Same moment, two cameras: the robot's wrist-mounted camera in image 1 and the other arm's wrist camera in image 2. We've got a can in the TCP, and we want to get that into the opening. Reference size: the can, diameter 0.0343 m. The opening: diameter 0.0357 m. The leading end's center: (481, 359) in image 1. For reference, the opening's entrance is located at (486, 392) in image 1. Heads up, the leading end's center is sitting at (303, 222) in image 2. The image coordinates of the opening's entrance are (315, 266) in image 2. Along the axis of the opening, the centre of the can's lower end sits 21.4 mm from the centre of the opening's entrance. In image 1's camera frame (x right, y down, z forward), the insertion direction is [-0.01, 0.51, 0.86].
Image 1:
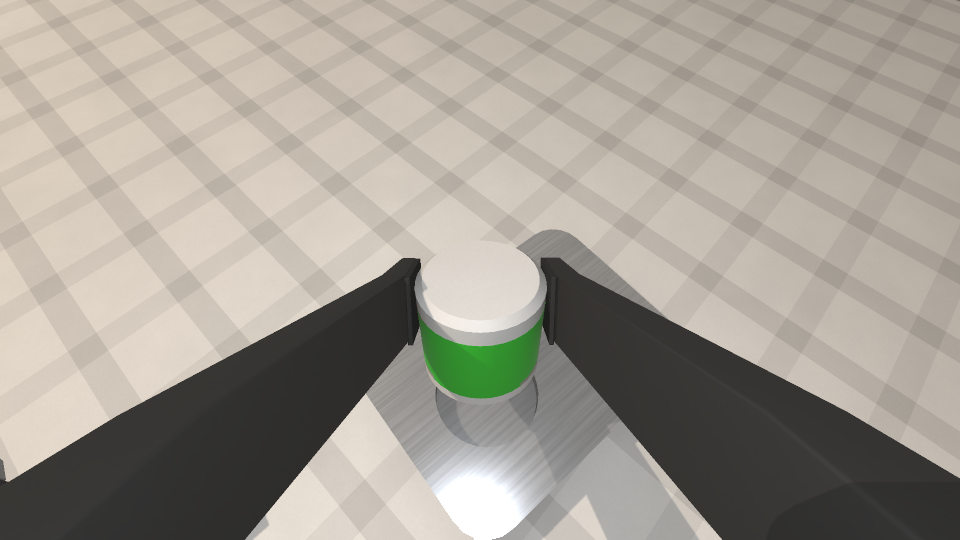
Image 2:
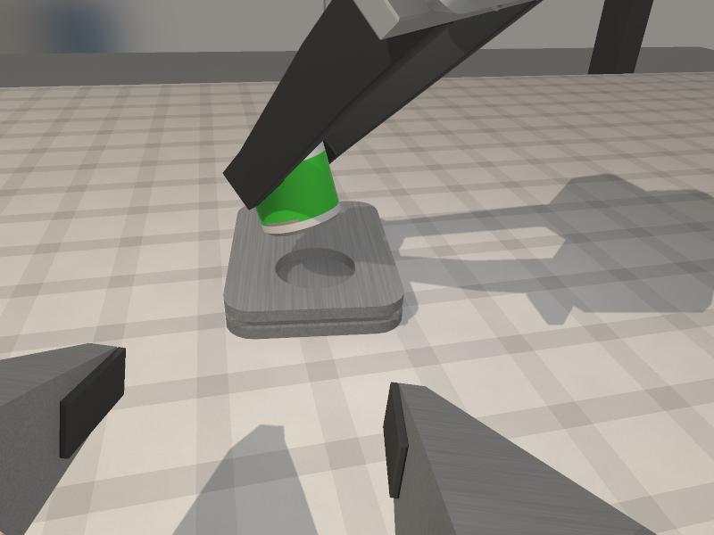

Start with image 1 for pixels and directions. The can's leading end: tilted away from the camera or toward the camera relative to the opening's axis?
Toward

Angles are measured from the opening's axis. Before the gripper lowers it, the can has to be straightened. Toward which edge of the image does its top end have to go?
Right

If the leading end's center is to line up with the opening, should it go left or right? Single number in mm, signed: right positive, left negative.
3

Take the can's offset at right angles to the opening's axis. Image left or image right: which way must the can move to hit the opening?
Image right

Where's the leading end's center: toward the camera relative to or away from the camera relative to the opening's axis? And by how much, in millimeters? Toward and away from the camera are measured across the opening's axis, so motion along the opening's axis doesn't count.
4 mm away
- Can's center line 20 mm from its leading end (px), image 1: (480, 314)
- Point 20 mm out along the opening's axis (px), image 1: (488, 375)
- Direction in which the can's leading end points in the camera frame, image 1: [0.01, 0.75, 0.66]
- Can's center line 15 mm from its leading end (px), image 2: (293, 189)
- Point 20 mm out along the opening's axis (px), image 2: (315, 226)
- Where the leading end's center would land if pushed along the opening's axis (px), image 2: (304, 265)
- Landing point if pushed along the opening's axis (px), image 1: (480, 379)
